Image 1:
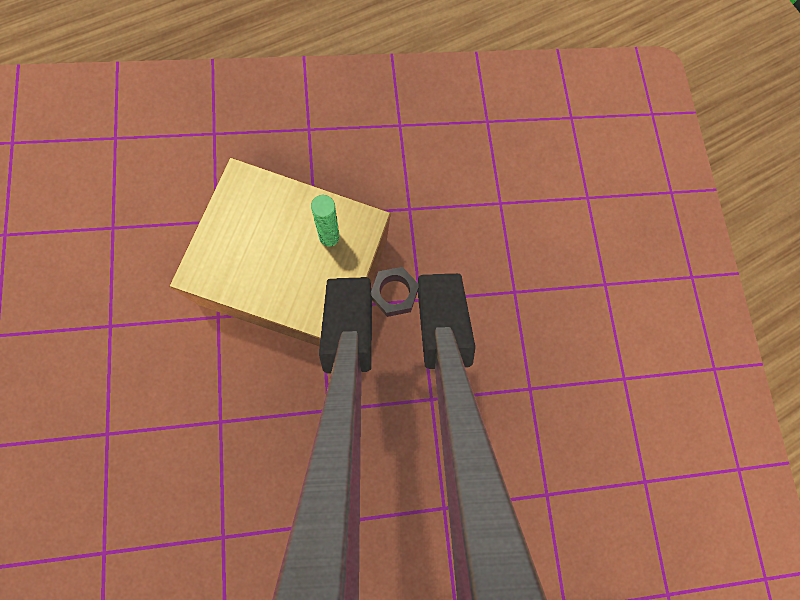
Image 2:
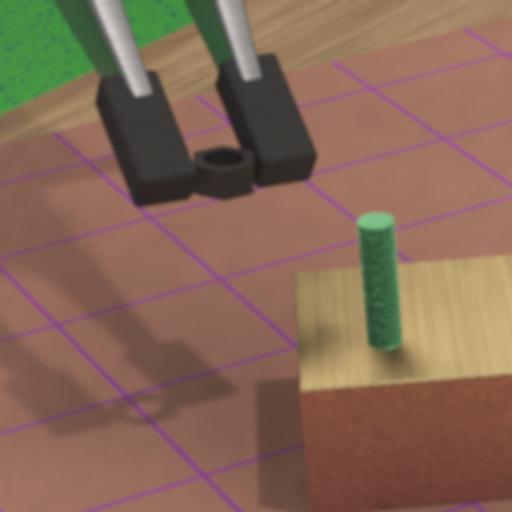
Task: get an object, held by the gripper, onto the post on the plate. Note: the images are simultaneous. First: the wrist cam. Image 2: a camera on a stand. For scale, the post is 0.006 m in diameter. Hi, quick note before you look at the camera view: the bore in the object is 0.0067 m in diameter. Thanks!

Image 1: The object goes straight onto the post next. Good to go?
No. Tilt the object's tail end 4 degrees right, pivoting on its leading end. Shift the object 16.3 mm left and 22.8 mm away from the camera. Then slide it straight on.
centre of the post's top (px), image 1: (322, 205)
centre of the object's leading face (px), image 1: (394, 294)
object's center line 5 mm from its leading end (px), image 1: (394, 289)
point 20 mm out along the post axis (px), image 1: (314, 162)
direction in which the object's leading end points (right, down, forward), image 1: [0.00, 0.21, 0.98]
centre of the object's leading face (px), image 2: (224, 188)
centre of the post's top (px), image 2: (375, 220)
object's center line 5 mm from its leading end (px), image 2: (223, 158)
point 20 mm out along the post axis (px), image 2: (366, 99)
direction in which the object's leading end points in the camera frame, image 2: [-0.02, 0.86, 0.51]
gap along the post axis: 0.5 mm
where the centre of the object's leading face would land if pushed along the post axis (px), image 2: (224, 191)
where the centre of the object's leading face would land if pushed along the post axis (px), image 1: (394, 295)
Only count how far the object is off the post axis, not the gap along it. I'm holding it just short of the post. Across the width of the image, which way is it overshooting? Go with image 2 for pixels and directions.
To the left.
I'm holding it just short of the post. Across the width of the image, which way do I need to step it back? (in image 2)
To the right.
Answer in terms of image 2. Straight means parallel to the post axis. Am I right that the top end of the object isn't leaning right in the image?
No
